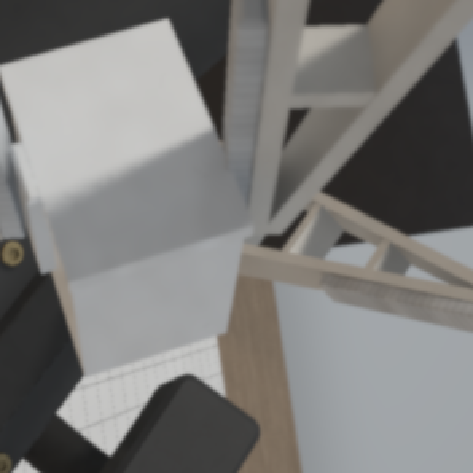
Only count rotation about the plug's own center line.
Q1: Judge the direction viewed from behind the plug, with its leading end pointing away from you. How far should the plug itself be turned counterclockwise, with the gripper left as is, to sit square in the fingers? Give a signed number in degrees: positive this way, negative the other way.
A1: -18
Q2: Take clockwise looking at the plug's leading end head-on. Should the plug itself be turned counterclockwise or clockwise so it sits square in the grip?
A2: Counterclockwise
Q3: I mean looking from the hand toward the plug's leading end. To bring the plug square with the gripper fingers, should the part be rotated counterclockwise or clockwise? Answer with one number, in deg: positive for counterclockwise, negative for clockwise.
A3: -18
